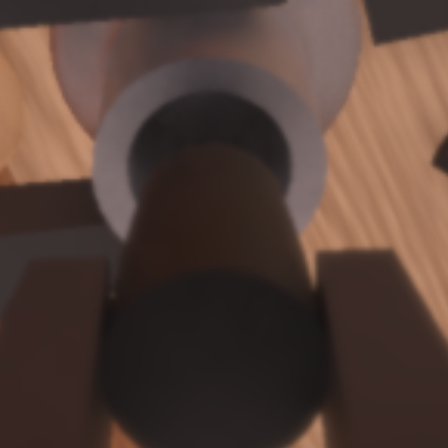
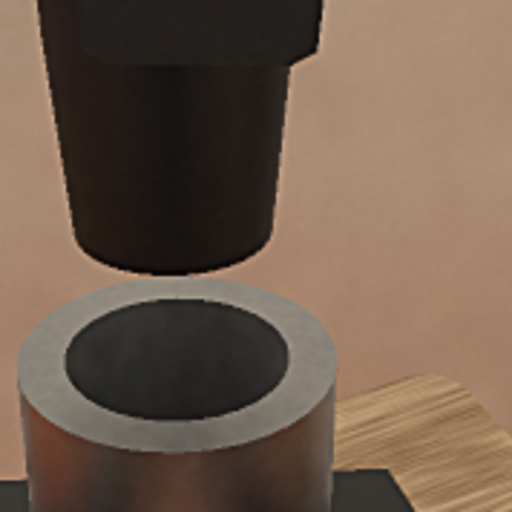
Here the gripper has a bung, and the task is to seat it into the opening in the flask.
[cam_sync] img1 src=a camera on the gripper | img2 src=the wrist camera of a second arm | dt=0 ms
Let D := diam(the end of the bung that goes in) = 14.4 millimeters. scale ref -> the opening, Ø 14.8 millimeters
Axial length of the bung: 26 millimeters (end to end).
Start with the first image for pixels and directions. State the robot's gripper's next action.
It's lined up and straight, so push it straight in.
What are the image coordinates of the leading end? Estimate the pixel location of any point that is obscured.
(211, 212)
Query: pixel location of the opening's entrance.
(209, 169)
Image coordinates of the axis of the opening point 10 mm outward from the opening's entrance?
(211, 215)
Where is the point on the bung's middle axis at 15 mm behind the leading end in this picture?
(213, 297)
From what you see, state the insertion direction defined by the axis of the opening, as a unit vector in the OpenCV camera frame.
[-0.04, -0.35, 0.94]
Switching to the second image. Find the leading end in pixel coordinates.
(173, 227)
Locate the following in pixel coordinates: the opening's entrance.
(177, 355)
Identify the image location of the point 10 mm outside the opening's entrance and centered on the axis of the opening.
(173, 219)
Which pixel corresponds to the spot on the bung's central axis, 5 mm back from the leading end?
(171, 153)
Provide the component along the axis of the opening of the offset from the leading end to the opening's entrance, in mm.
9
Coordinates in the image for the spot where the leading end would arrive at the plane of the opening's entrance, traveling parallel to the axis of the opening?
(176, 355)
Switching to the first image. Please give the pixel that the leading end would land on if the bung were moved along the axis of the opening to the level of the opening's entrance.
(209, 169)
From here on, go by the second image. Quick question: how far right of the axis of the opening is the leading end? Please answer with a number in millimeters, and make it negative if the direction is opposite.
0
